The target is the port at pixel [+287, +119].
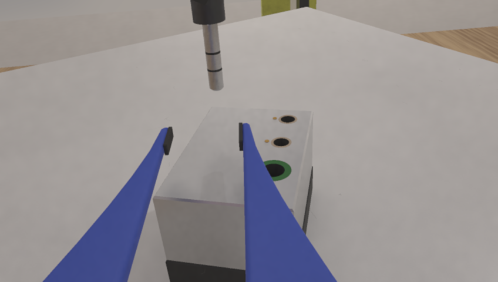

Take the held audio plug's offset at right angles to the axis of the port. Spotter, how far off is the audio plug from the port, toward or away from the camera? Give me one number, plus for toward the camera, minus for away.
+5.1 mm
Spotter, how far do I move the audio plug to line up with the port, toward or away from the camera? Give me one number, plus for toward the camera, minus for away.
-5.1 mm
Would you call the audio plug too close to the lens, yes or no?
Yes
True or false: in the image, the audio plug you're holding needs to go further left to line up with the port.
False
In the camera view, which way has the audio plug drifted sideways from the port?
To the left
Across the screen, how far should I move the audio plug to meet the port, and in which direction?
31.4 mm to the right
